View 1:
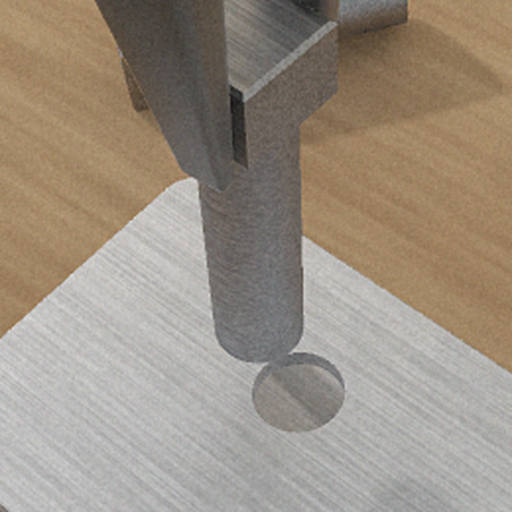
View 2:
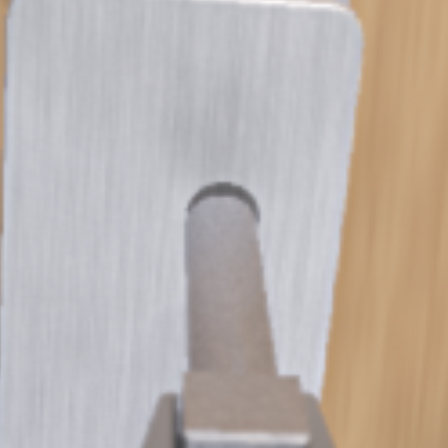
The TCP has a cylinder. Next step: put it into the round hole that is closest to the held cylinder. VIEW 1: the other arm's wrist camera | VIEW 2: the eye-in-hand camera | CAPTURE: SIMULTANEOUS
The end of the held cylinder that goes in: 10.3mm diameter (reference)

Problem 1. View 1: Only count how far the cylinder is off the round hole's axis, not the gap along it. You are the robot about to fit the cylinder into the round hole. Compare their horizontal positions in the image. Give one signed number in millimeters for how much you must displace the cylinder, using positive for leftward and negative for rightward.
-3.4 mm

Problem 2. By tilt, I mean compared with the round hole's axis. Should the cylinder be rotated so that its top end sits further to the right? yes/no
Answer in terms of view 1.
no

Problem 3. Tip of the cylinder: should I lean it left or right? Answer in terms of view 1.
Right.

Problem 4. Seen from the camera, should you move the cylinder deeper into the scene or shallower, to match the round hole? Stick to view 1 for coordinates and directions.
Shallower
